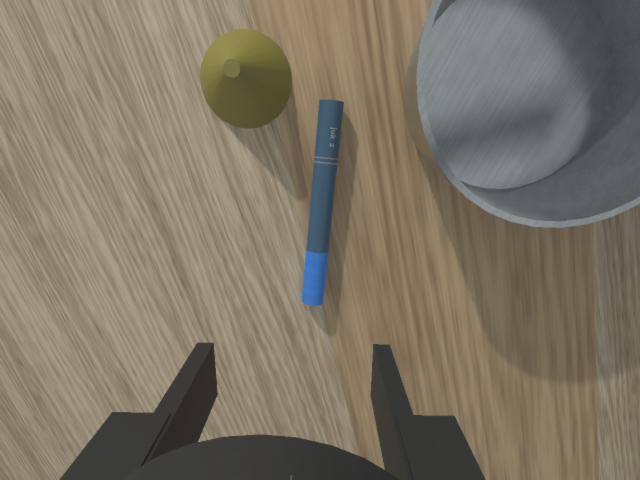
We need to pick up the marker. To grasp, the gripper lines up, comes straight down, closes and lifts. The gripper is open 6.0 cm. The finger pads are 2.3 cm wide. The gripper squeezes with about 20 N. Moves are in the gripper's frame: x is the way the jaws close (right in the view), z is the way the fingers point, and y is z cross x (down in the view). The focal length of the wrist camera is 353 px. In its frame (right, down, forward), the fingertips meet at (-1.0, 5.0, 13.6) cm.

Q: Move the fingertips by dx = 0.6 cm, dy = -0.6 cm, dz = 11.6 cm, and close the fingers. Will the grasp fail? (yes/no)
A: yes

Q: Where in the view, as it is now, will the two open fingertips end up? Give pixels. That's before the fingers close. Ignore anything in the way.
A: (272, 259) and (358, 259)

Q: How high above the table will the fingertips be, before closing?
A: 1.6 cm

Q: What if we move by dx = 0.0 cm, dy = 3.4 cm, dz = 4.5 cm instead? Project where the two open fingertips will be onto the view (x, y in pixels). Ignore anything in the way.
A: (244, 373) and (357, 374)

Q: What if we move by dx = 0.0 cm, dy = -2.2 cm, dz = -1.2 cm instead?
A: (201, 334) and (379, 336)

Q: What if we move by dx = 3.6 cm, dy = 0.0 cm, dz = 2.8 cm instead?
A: (311, 332) and (441, 333)

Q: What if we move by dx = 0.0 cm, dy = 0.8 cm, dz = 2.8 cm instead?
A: (233, 347) and (362, 348)
